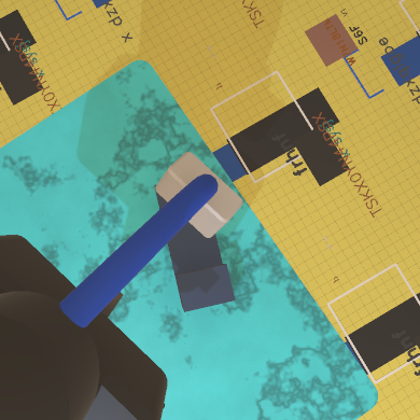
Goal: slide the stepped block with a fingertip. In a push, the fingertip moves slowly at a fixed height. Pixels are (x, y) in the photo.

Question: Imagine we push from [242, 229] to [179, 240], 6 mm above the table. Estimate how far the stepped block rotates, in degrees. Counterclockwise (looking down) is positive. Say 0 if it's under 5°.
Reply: 39
